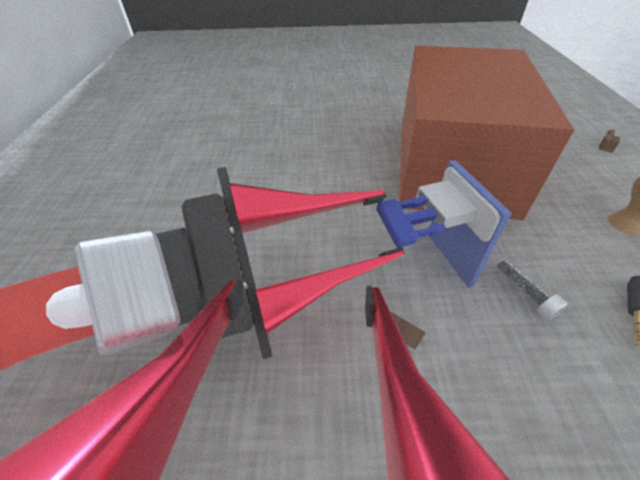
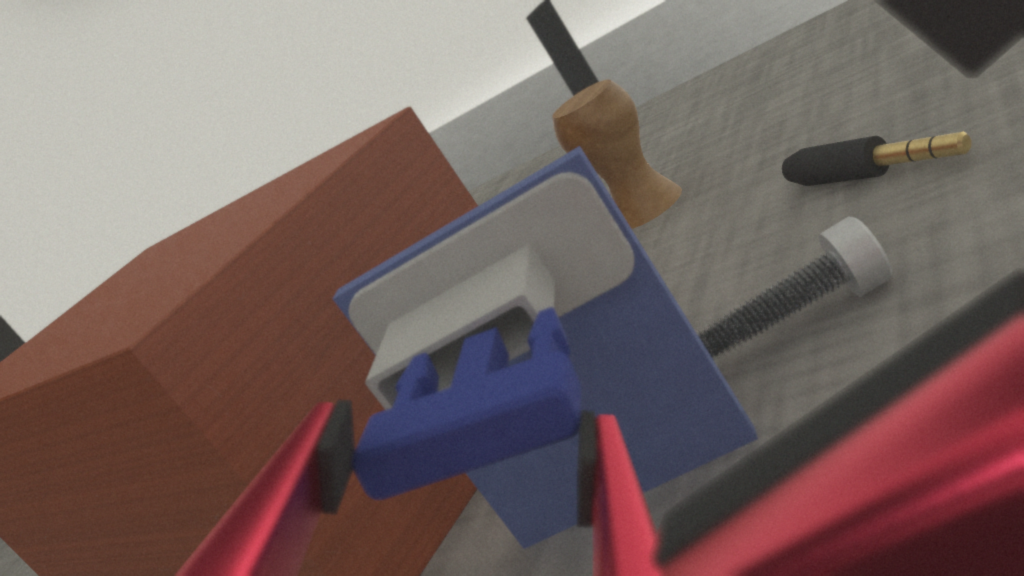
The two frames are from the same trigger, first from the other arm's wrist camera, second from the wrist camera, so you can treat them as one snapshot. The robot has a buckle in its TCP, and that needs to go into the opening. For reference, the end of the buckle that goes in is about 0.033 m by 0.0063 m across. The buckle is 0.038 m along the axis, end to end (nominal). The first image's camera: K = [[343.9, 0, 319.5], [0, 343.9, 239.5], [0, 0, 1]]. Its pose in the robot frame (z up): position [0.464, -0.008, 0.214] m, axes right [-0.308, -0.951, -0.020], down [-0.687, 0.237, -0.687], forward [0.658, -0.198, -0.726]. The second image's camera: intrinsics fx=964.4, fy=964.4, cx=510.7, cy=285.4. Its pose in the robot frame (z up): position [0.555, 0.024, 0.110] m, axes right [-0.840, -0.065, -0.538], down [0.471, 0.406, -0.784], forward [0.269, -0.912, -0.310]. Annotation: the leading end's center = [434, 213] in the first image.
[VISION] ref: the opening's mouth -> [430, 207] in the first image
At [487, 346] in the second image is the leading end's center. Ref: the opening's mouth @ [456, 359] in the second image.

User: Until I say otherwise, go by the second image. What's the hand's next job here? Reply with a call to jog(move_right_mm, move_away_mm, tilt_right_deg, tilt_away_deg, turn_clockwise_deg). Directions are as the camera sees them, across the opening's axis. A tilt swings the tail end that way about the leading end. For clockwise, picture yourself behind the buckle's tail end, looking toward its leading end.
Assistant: jog(-5.2, 4.9, 1, 2, -9)
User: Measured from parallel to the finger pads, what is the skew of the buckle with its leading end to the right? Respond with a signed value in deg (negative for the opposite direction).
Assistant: +1
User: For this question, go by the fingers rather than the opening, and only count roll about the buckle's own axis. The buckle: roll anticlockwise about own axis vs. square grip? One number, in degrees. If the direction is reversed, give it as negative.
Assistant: +24
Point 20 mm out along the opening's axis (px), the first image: [405, 213]
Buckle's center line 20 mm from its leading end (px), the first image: [409, 219]
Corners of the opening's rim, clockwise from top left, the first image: [419, 189], [444, 218], [441, 226], [417, 197]
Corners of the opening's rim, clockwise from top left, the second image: [374, 384], [520, 302], [542, 334], [396, 413]
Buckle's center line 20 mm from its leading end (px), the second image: [475, 395]
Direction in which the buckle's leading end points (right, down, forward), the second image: [0.08, -0.36, 0.93]
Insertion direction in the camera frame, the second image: [0.06, -0.41, 0.91]
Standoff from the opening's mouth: 1 mm
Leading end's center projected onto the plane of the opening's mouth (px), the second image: [488, 343]
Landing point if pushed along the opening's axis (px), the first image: [435, 213]
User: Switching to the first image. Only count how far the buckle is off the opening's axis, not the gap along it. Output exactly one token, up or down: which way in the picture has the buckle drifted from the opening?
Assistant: down
